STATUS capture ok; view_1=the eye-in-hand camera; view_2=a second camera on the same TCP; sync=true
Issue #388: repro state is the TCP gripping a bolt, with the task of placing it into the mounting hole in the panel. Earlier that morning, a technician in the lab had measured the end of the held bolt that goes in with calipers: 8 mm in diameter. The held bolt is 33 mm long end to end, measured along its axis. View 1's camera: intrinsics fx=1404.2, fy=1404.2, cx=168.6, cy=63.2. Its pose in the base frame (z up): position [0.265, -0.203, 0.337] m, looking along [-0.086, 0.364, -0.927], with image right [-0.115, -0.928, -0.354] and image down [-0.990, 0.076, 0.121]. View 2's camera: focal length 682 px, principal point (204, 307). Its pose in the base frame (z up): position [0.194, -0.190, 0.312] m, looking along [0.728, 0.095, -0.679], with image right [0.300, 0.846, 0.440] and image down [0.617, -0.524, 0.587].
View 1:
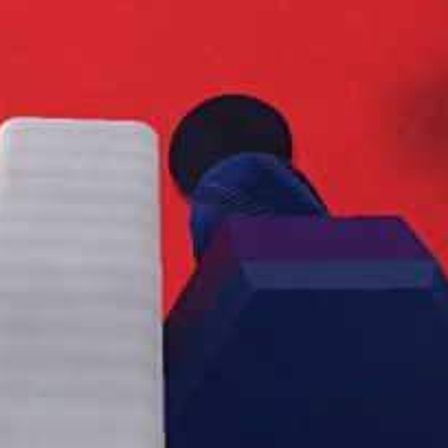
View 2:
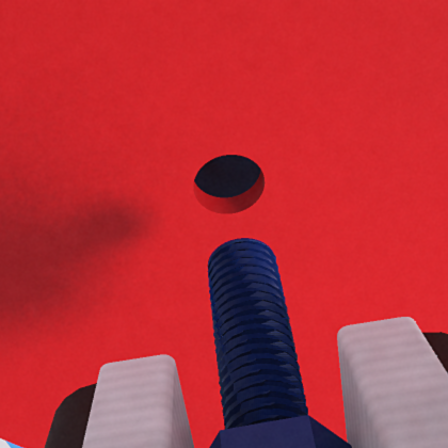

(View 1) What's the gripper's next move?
It's lined up and straight, so slide it straight in.
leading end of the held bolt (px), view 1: (253, 215)
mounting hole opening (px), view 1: (233, 158)
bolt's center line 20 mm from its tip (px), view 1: (294, 319)
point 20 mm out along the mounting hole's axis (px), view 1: (260, 228)
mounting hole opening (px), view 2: (229, 185)
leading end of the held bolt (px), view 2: (241, 263)
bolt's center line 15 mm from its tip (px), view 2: (257, 365)
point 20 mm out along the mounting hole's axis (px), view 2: (246, 293)
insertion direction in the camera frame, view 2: [-0.07, -0.71, 0.70]
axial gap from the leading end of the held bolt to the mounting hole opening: 15 mm
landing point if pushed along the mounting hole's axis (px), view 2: (228, 183)
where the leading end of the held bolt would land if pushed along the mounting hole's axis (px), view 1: (233, 163)
